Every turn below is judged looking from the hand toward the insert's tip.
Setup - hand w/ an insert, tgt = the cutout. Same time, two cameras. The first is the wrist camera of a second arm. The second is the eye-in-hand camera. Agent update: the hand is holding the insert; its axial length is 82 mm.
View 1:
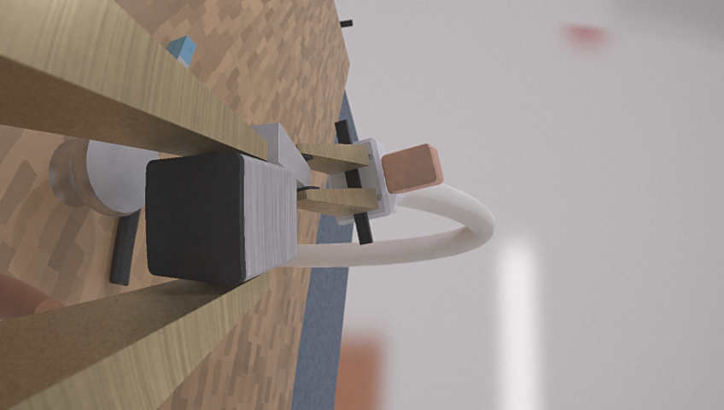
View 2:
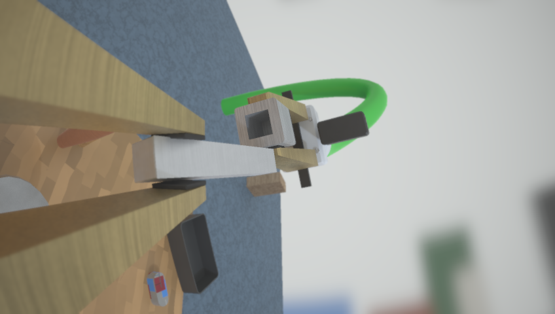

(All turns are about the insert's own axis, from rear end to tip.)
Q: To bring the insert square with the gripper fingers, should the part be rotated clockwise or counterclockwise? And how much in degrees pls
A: clockwise, 10 degrees

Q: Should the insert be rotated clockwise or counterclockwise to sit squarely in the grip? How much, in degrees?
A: clockwise, 10 degrees
